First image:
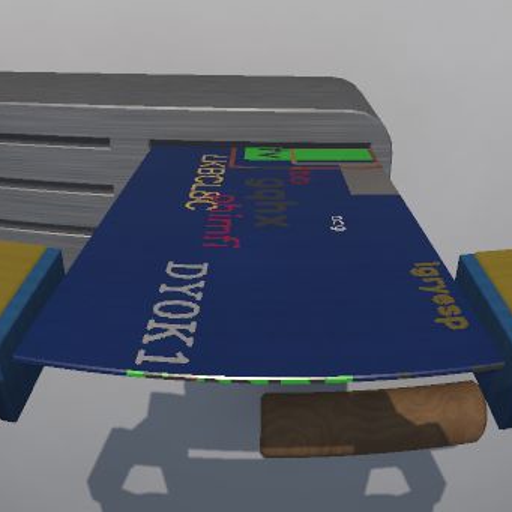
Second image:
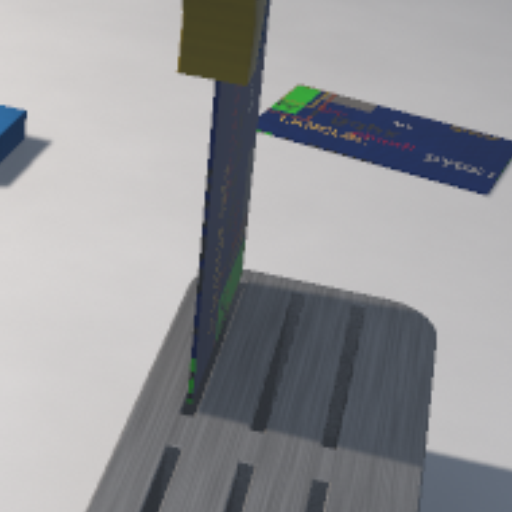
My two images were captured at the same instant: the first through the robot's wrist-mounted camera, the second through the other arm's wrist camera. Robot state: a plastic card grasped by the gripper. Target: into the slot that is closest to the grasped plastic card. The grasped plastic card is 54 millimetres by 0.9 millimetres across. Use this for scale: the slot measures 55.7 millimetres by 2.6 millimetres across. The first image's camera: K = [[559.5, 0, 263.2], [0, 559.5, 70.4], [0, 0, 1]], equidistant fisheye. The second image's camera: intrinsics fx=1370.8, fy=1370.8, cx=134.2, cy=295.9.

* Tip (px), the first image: [261, 149]
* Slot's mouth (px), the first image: [259, 147]
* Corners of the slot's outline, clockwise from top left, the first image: [148, 140], [370, 143], [370, 153], [149, 150]
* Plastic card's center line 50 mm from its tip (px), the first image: [260, 237]
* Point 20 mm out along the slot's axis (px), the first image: [258, 178]
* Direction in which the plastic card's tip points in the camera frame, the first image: [0.00, -0.15, 0.99]
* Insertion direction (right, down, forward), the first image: [0.00, -0.20, 0.98]
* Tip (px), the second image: [217, 333]
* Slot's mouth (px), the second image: [215, 341]
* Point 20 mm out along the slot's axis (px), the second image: [230, 252]
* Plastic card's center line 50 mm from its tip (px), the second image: [239, 96]
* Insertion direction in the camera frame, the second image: [-0.11, 0.87, 0.49]
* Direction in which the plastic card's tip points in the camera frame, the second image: [-0.05, 0.88, 0.48]
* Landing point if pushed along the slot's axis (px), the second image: [216, 339]
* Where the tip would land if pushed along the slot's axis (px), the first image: [261, 147]

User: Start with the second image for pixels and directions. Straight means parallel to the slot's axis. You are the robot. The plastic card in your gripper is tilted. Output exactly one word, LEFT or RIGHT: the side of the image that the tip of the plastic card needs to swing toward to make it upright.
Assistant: LEFT

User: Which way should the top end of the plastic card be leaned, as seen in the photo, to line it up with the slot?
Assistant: Right

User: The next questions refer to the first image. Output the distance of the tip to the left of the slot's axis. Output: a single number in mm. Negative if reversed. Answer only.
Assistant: -0.5
